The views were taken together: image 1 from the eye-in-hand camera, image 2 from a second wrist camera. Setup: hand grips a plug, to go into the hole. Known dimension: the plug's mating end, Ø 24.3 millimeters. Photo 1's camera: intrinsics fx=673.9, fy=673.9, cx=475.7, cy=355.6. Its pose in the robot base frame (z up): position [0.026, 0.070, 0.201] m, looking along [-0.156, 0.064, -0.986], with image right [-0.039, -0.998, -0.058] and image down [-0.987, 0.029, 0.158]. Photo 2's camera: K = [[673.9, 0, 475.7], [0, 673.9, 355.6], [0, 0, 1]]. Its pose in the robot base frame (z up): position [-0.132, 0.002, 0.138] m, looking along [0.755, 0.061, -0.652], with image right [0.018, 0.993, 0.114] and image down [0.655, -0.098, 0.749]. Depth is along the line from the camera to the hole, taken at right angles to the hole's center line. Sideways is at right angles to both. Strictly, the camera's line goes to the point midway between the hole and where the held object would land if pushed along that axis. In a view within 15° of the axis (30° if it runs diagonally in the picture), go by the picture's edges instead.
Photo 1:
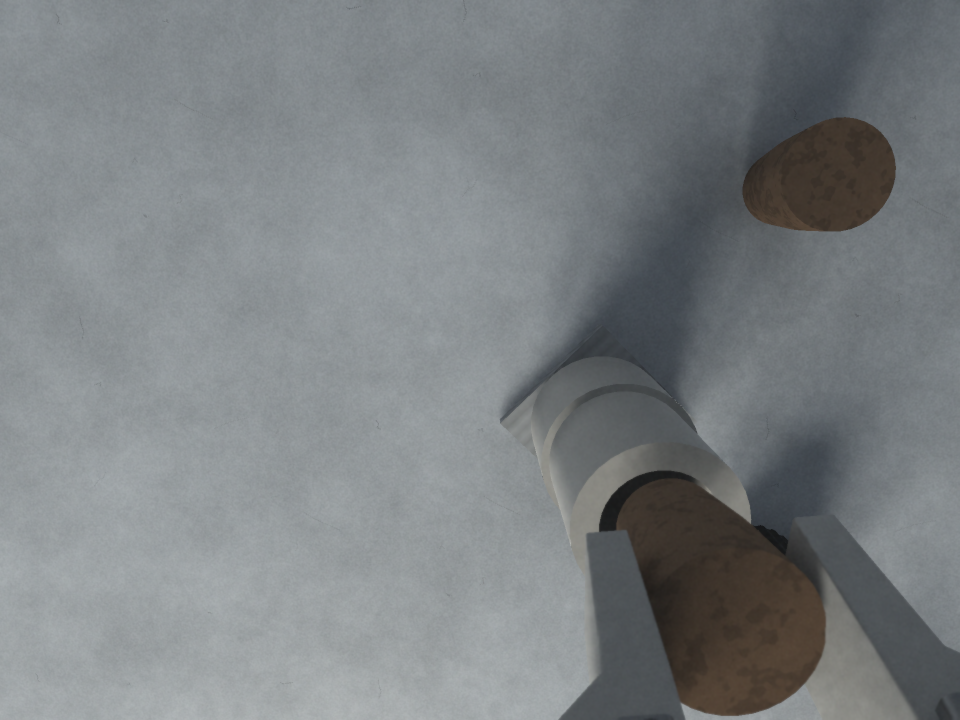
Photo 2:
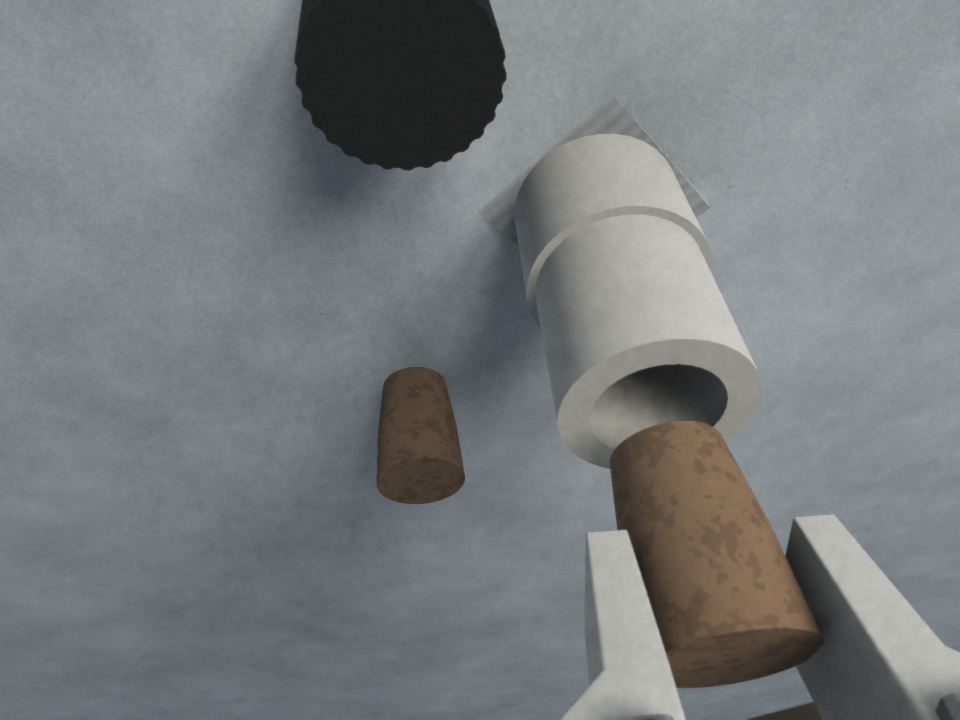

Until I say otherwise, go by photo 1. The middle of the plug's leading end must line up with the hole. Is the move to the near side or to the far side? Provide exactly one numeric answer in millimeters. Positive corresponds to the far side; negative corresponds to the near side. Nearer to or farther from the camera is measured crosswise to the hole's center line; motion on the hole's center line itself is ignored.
3.2
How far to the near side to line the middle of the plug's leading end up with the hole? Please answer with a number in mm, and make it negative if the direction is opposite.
-3.2
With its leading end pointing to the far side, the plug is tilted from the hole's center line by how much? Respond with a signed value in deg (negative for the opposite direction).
4.0
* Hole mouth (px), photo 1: (660, 527)
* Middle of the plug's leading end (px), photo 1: (669, 528)
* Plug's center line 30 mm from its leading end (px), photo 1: (720, 612)
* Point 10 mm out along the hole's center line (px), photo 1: (674, 552)
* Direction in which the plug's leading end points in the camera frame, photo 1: [0.03, -0.16, 0.99]
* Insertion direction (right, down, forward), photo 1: [-0.01, -0.22, 0.97]
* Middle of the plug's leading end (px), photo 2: (665, 454)
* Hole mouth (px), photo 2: (658, 412)
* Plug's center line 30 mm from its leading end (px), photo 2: (719, 622)
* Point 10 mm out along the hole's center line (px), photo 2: (671, 456)
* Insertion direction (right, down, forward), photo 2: [-0.05, -0.71, 0.71]
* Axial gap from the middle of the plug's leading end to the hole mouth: 7.0 mm
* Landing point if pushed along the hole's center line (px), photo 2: (656, 423)
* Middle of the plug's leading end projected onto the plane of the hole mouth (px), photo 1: (659, 512)
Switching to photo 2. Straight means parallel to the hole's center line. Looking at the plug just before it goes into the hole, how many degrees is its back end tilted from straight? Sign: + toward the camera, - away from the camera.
-3.9°
